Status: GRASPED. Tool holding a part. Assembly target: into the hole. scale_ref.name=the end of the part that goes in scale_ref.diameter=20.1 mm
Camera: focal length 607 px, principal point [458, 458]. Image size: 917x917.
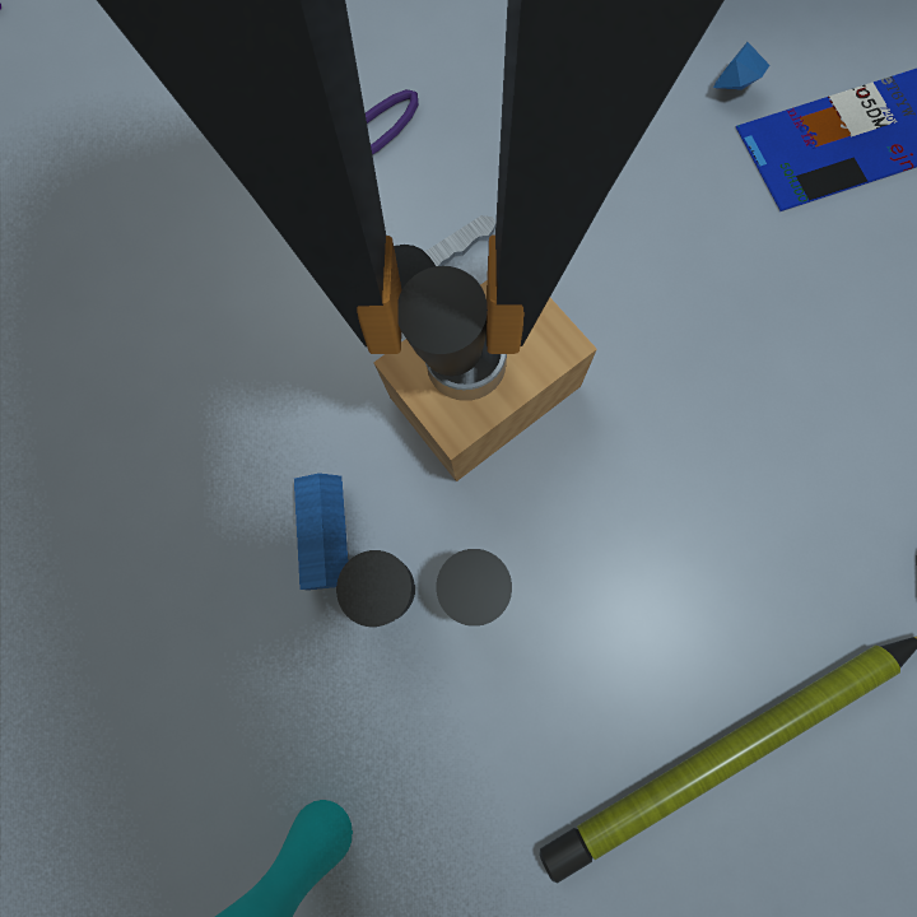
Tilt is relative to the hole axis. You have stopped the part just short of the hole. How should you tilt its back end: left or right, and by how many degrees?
Right, 2.5°
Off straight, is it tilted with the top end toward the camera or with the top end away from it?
Top toward
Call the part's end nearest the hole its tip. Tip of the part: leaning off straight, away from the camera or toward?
Away
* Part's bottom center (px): [452, 346]
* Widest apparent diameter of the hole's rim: 73 px
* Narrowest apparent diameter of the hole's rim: 67 px
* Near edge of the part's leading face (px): [455, 375]
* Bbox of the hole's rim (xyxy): [429, 316, 501, 384]
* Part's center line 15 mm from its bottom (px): [447, 328]
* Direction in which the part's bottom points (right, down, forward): [0.08, 0.12, 0.99]
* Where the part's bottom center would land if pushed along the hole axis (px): [452, 350]
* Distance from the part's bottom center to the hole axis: 3.5 mm
